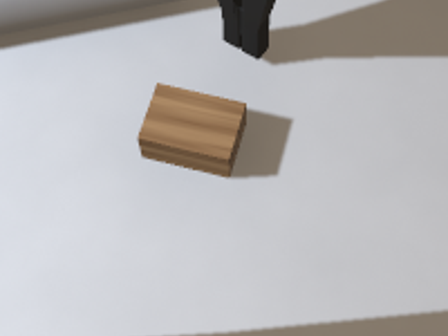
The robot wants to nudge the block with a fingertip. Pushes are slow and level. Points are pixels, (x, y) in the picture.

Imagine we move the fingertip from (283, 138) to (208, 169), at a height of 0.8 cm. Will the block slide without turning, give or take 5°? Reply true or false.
false

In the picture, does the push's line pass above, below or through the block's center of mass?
Below it

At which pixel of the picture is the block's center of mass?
(193, 130)

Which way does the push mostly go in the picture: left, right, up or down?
left
